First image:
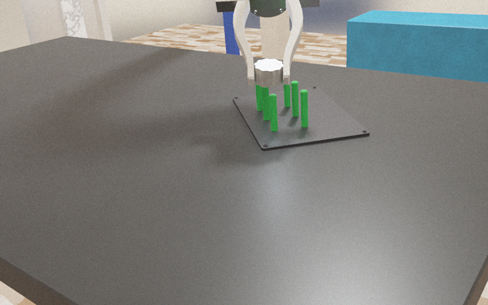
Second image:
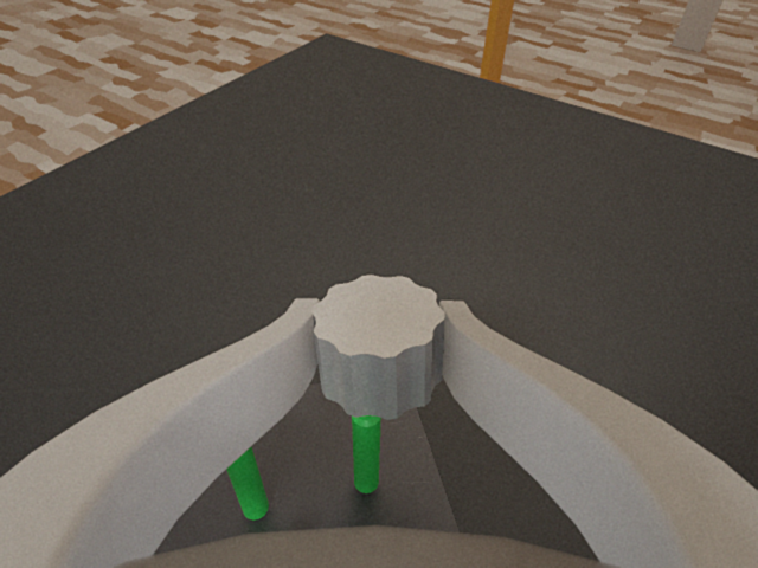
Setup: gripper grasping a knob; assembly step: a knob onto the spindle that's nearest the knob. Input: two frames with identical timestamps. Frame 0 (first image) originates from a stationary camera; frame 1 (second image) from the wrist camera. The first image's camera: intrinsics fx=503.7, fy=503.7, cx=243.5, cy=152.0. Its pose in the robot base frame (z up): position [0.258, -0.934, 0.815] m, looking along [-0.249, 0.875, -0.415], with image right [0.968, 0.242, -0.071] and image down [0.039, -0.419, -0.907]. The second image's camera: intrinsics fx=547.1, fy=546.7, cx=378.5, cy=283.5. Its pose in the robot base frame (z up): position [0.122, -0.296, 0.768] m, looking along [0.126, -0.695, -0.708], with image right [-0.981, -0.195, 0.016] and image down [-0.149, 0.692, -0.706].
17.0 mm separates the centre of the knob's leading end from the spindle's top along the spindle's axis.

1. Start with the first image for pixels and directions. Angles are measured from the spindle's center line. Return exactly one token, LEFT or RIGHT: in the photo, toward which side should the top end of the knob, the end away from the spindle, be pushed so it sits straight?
LEFT

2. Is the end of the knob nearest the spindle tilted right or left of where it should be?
left

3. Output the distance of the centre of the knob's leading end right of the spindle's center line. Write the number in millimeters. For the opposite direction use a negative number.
-4

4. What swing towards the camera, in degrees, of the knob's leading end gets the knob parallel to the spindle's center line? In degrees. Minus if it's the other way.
10

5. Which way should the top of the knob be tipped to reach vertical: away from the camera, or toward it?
away

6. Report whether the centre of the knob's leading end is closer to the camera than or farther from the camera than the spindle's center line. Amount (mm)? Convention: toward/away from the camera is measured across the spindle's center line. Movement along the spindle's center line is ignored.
Closer, 2 mm

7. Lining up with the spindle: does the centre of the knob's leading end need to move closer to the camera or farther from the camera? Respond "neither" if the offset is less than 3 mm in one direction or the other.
neither
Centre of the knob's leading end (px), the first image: (268, 81)
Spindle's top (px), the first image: (272, 94)
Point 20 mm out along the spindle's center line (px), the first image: (271, 78)
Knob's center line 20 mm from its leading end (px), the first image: (268, 65)
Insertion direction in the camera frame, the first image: [0.07, 0.91, 0.42]
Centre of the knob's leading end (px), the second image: (380, 372)
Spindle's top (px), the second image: (366, 411)
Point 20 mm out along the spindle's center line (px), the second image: (366, 370)
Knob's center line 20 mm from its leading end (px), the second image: (377, 314)
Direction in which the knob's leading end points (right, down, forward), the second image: [0.04, 0.81, 0.58]
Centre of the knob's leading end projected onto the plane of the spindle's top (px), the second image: (379, 406)
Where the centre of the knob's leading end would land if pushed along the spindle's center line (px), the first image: (269, 95)

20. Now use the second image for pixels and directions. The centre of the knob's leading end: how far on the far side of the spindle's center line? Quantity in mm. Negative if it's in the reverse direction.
2

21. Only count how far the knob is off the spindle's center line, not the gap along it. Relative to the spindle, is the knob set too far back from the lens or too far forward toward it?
Too far back from the lens, 2 mm.

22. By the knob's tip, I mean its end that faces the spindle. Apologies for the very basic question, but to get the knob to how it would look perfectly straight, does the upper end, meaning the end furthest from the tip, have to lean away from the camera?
No
